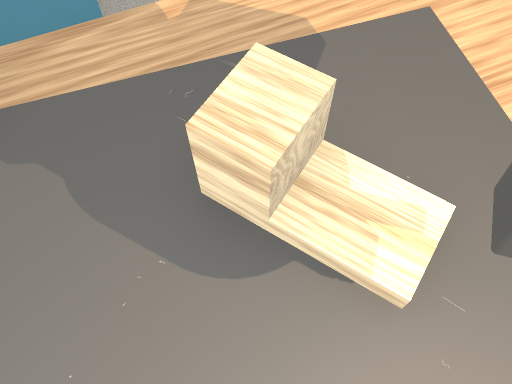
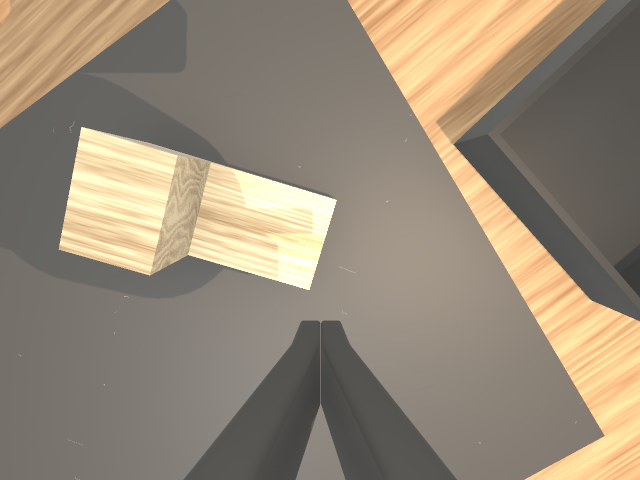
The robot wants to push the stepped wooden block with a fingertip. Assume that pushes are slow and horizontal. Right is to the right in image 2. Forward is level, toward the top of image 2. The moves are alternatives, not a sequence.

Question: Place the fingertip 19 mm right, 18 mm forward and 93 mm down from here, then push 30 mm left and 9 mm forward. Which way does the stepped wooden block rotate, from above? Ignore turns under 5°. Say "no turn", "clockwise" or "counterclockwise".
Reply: no turn

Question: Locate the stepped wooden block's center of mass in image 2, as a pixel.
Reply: (185, 208)

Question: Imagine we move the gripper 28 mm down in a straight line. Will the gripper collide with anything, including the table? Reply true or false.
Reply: false

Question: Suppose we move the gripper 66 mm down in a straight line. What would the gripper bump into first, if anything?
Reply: Nothing

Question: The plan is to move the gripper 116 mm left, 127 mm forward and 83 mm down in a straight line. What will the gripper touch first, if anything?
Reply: The stepped wooden block

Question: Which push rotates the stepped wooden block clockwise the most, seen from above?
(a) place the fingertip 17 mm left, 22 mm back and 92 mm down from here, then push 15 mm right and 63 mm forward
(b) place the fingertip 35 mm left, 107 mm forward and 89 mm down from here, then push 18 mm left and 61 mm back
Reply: (b)

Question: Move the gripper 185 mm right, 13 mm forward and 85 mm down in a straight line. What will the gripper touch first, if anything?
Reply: The tray
